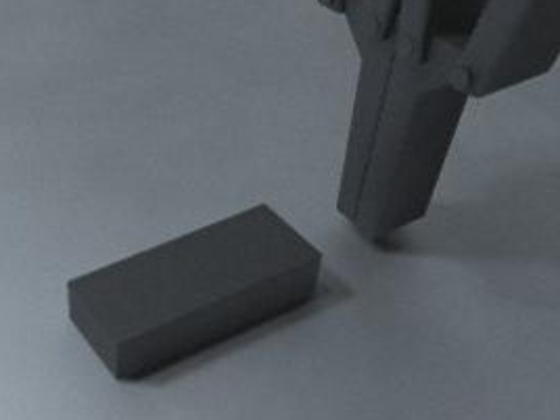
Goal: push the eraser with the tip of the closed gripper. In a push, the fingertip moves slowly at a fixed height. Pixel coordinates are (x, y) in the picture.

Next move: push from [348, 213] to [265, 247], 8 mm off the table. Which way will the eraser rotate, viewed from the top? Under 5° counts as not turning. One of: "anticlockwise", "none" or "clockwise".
none
